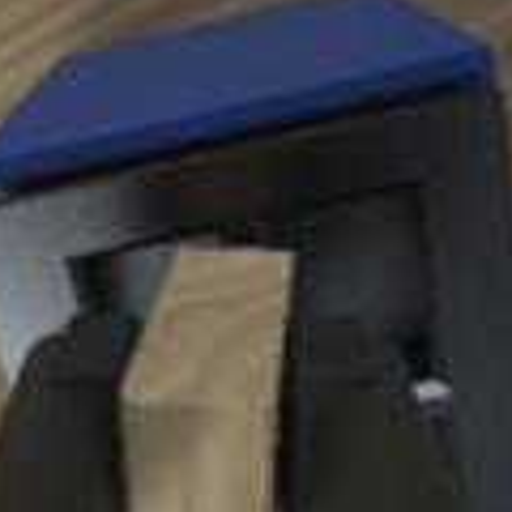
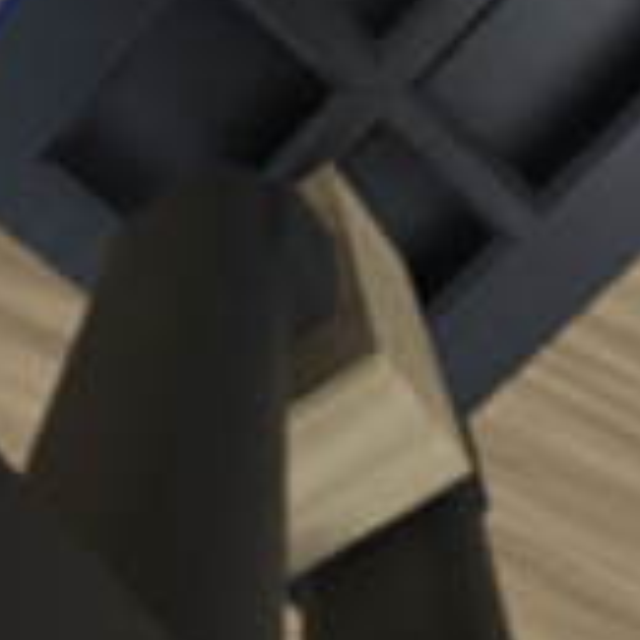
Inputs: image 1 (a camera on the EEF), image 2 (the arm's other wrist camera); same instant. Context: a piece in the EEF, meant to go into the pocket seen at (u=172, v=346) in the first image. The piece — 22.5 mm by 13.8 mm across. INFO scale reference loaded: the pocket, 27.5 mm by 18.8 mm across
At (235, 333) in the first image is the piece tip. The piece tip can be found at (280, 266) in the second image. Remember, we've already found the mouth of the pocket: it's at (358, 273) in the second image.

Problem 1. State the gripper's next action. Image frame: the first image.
Tilt the piece's tail end 5.6° to the right, pivoting on its tip. Roll it 12.7° anticlockwise, as seen from its tail end. Shift the piece 8.3 mm to the left and 5.4 mm further from the camera. Then guide it straight in.
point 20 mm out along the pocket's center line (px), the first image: (166, 408)
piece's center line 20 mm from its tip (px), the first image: (220, 399)
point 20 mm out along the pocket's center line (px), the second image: (367, 342)
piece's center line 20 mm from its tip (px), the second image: (292, 352)
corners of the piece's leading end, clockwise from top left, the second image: (170, 278), (327, 170), (389, 255), (236, 356)
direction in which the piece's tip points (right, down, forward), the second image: [-0.07, -0.50, 0.86]
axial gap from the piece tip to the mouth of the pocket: 8.3 mm
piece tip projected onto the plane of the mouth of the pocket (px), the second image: (280, 242)
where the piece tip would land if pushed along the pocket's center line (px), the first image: (234, 310)
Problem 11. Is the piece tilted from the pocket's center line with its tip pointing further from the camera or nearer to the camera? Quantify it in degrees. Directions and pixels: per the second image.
nearer, 4.4°
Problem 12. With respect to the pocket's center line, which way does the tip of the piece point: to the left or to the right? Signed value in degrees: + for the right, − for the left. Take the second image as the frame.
-3.6
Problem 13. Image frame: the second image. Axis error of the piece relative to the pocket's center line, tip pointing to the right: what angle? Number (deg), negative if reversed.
-3.6
